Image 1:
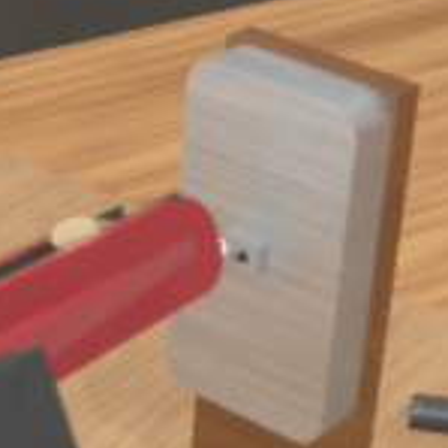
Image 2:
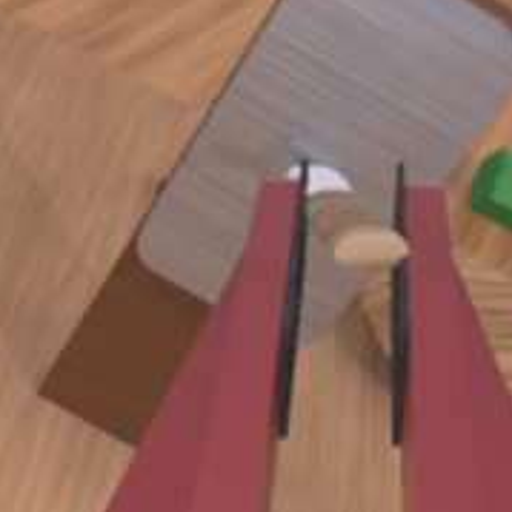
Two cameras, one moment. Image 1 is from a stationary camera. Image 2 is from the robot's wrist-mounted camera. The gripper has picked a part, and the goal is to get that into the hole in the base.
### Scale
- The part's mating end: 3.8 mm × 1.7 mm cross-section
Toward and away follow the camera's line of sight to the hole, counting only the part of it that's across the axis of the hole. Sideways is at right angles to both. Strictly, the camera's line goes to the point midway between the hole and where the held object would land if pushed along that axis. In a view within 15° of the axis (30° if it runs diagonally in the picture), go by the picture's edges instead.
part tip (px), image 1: [231, 252]
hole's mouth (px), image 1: [239, 255]
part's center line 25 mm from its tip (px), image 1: [166, 244]
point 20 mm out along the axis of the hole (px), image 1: [170, 292]
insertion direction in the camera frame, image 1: [0.63, -0.32, 0.71]
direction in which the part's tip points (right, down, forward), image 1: [0.46, 0.04, 0.89]
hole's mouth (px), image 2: [305, 171]
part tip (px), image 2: [298, 168]
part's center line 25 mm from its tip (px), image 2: [325, 198]
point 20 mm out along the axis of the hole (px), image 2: [284, 236]
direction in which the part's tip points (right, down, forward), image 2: [-0.10, -0.20, 0.97]
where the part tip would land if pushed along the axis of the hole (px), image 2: [299, 166]
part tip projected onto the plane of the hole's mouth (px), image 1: [233, 251]

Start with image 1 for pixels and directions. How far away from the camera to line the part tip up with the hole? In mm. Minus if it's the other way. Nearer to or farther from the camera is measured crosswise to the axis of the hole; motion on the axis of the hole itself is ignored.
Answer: -0.7

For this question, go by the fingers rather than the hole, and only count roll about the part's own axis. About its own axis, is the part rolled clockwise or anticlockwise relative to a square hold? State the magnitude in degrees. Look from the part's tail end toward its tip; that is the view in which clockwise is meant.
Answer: Hard to tell from this view: probably between 15° clockwise and 17° anticlockwise. I'd look again from closer, or from another side.

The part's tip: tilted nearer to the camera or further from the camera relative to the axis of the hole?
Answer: further

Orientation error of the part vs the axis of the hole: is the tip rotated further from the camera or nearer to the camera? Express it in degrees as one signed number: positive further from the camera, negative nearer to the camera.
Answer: 21

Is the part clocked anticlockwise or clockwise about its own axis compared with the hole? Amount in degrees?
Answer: Unclear from this view: probably between 8° anticlockwise and 41° anticlockwise. A closer look or another angle would help.

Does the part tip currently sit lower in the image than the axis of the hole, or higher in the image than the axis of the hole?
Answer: higher

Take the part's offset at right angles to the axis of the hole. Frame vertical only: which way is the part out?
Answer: Toward the top

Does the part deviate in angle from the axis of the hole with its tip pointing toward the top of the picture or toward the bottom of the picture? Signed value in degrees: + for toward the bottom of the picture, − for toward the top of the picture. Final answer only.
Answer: 14

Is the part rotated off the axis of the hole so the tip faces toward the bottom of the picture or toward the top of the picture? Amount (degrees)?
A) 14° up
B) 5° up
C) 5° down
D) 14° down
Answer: D

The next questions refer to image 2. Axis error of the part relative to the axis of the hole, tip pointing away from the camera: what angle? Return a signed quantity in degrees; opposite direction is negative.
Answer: 23

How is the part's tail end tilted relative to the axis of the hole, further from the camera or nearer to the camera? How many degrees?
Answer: nearer, 23°
